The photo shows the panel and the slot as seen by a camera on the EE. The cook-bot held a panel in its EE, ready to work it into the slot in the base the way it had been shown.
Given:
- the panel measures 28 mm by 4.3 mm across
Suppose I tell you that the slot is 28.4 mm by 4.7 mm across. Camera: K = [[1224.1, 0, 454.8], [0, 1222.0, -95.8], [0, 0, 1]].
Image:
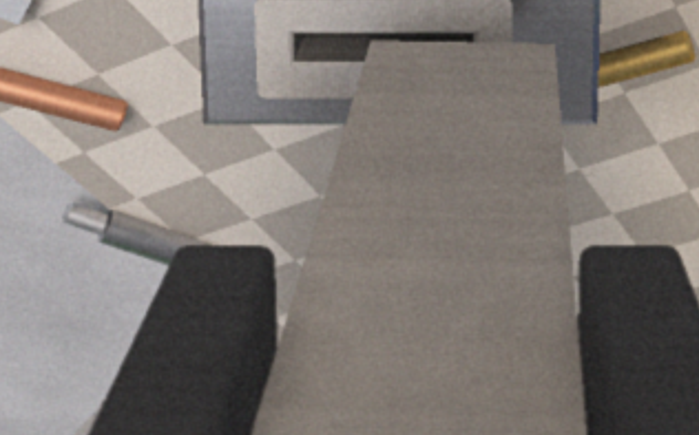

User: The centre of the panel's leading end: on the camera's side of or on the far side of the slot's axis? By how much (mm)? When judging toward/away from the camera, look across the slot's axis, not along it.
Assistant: camera's side, 1.3 mm
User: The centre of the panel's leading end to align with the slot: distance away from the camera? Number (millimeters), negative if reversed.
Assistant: 1.3
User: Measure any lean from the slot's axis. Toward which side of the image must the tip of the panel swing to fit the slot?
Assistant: Left
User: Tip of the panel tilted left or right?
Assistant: Right
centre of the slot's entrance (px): (383, 48)
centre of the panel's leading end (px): (462, 54)
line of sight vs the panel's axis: 23 degrees
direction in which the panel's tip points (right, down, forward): [0.05, -0.27, 0.96]
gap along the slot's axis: 3.9 mm
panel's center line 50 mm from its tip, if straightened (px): (465, 194)
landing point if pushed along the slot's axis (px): (462, 47)
